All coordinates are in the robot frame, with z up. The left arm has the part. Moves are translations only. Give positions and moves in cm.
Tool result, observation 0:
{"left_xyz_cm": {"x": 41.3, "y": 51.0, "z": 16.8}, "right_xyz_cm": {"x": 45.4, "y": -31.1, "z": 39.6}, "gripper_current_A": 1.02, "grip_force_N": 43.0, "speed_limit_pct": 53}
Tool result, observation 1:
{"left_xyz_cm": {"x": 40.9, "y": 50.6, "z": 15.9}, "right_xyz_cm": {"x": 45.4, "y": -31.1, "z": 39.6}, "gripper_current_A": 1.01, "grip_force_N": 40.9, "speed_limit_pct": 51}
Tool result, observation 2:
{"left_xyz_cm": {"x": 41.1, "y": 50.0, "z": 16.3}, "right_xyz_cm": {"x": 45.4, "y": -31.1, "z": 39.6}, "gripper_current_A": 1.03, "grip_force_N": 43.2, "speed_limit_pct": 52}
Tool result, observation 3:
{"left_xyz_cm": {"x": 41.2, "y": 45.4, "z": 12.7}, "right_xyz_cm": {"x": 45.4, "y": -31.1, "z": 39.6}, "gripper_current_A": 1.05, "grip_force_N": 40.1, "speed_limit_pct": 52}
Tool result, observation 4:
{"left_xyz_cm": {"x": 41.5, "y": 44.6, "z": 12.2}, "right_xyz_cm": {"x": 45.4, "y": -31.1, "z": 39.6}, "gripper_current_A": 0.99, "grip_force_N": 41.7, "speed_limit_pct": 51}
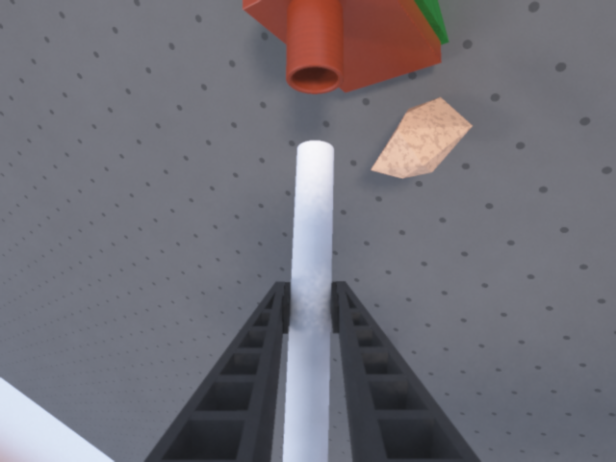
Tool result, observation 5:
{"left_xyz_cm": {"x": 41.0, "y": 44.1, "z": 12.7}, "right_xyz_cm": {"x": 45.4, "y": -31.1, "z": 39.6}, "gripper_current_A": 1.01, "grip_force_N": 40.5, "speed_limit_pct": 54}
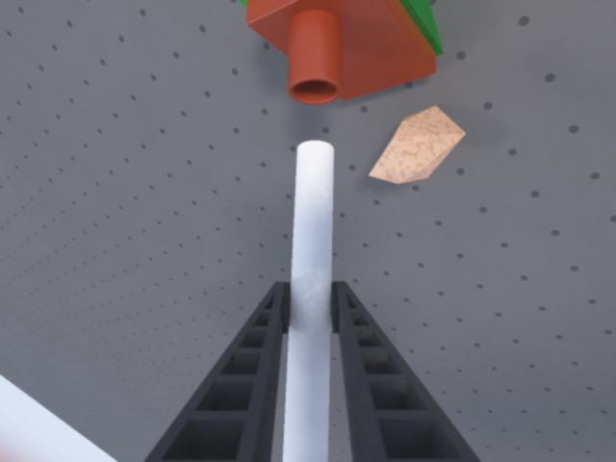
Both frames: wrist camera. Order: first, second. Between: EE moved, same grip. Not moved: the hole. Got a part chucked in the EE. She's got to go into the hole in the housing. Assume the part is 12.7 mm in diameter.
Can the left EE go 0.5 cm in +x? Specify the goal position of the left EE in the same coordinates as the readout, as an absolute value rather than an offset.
{"x": 41.5, "y": 44.1, "z": 12.7}
